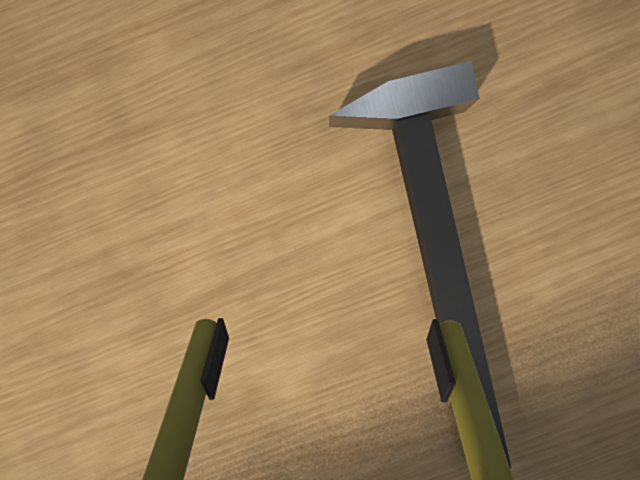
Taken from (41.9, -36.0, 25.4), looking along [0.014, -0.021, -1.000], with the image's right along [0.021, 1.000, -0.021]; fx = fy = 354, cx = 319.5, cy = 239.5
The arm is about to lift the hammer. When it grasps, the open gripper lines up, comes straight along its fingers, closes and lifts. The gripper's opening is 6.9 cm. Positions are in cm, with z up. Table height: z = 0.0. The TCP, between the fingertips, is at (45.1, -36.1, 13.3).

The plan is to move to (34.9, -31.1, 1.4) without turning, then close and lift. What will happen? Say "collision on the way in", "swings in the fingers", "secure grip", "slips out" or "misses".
secure grip

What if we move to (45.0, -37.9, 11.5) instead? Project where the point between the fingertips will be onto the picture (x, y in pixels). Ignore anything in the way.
(282, 314)

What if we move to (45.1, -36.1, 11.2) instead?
(327, 314)
